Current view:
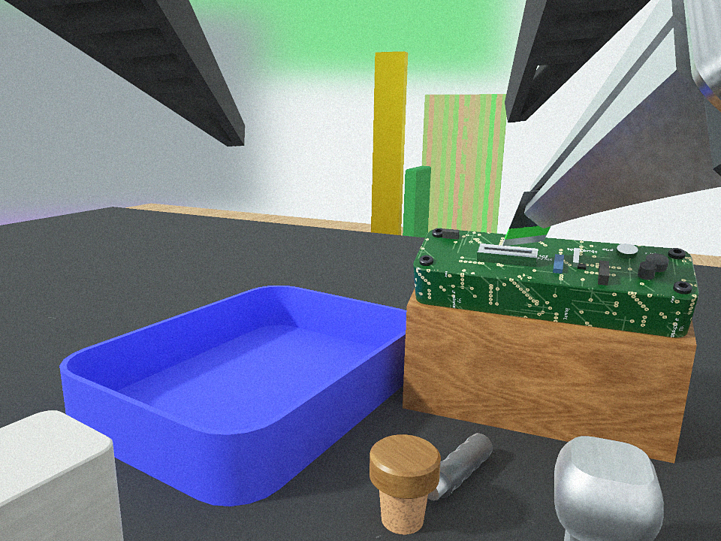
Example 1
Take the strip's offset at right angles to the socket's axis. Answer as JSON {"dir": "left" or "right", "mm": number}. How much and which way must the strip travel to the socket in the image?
{"dir": "left", "mm": 5.8}

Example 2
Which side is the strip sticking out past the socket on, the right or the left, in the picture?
right

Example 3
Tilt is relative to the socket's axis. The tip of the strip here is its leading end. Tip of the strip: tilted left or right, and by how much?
Left by 13.7°

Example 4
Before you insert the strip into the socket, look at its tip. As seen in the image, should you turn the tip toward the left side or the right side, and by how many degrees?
The right side, 13.7 degrees

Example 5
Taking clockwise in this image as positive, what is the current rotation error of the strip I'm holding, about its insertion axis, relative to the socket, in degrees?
-30.8°

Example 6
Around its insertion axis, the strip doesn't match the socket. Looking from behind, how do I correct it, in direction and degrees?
Clockwise by 30.8°

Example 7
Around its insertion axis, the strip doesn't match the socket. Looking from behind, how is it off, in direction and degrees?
Counter-clockwise by 30.8°

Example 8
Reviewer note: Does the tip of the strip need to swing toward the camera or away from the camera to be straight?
The tip needs to swing 14.8° toward the camera.

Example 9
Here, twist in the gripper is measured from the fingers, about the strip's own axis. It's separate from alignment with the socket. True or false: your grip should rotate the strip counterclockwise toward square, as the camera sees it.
False
